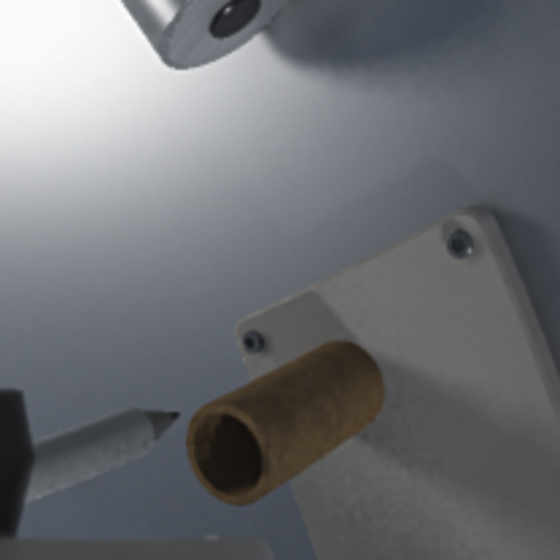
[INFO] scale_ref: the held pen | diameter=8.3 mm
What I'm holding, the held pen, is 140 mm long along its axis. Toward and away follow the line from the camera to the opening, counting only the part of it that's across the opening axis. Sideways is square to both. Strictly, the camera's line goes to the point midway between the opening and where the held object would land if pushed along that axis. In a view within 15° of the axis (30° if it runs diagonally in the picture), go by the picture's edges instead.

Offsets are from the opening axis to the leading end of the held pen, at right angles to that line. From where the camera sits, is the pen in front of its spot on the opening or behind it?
behind
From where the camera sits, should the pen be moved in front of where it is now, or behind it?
in front
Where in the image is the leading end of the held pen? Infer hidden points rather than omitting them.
(178, 414)
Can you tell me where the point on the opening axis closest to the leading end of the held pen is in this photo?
(221, 458)
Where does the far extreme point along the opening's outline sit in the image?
(198, 468)
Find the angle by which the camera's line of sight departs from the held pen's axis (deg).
47°
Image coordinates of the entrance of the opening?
(227, 455)
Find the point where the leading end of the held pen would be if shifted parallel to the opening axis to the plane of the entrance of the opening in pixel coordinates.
(184, 411)
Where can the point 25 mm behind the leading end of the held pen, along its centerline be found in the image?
(65, 458)
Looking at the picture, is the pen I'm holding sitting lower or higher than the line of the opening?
higher
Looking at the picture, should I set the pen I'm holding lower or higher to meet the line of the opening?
lower
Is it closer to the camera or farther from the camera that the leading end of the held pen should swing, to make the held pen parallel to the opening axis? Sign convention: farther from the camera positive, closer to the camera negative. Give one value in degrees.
1
